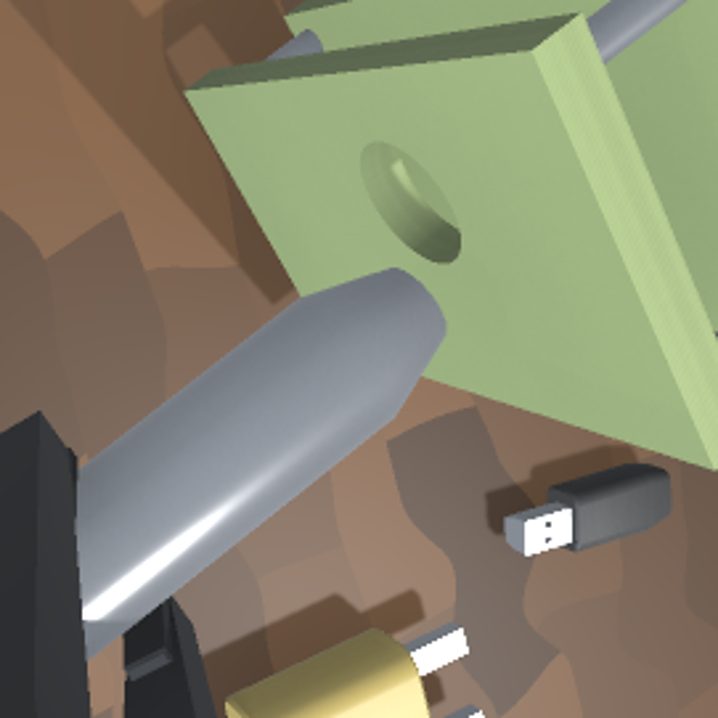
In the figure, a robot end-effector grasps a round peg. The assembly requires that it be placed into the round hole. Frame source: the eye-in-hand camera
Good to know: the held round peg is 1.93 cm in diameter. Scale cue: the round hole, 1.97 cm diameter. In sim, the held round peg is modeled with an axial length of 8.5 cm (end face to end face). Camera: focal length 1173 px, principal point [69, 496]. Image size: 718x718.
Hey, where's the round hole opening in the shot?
[409, 204]
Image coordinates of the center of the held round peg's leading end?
[414, 304]
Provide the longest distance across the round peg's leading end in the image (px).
89
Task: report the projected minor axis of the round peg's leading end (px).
36
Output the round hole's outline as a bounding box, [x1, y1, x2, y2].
[360, 142, 461, 263]
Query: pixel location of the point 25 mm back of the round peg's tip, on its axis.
[262, 423]
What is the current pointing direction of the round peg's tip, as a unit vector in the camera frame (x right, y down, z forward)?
[0.79, -0.61, 0.08]
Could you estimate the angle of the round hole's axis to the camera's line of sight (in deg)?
66
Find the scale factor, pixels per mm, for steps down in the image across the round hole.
7.4
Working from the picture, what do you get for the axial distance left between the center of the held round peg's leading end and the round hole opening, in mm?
11.6
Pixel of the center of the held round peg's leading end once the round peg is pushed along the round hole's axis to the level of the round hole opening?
[485, 249]
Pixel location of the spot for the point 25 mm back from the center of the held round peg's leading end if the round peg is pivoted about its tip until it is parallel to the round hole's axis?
[261, 423]
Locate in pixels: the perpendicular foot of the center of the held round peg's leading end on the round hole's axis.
[342, 255]
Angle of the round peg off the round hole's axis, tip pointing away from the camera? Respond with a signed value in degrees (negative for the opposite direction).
1
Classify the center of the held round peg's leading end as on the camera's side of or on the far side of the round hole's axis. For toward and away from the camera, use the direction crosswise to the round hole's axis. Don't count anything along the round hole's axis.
camera's side
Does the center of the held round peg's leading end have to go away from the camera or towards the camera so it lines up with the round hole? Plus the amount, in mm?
9.2 mm away
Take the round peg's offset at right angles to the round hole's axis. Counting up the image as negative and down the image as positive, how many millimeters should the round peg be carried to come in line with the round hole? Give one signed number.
-10.9 mm
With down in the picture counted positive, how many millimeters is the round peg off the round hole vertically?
10.9 mm
